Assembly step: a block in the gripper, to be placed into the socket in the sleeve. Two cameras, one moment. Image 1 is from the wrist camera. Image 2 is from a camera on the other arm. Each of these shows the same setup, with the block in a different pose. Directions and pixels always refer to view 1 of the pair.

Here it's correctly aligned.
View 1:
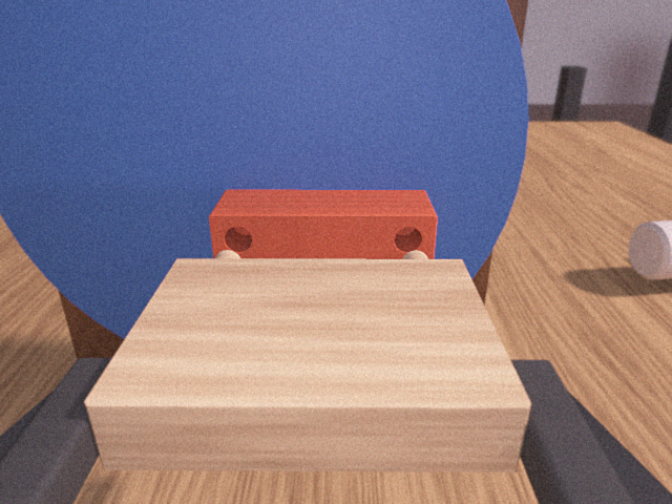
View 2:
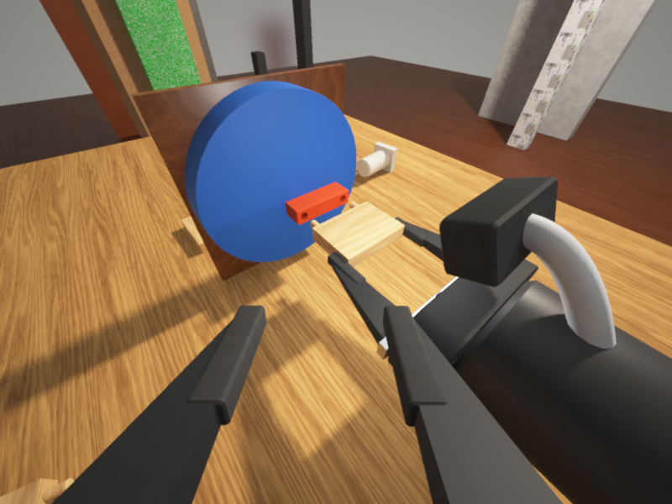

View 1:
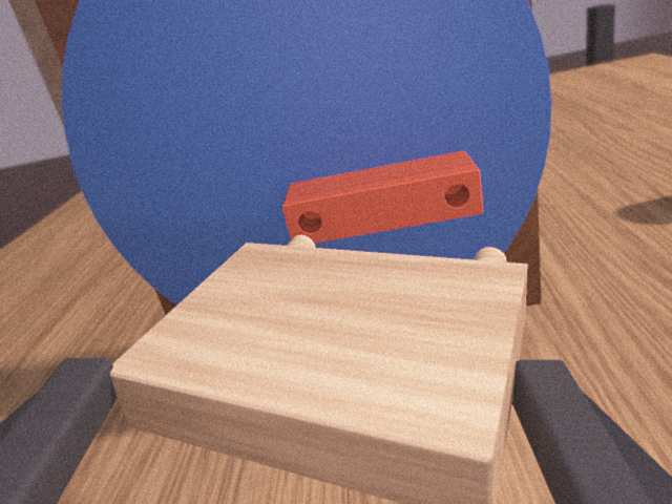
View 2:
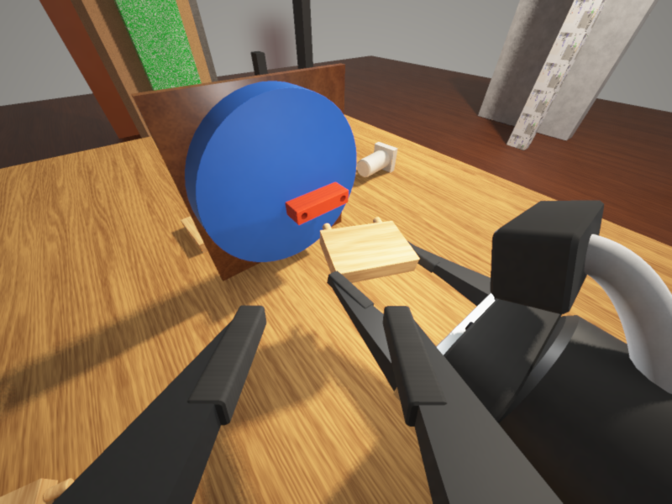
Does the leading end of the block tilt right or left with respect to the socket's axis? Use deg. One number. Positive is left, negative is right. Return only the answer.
-22
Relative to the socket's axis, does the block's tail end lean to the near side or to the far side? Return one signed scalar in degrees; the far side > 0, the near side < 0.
1
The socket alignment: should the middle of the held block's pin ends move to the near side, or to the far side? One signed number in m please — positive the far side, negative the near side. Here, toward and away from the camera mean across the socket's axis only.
0.004
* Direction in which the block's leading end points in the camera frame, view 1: [0.39, -0.49, 0.78]
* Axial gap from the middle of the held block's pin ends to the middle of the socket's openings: 0.036 m
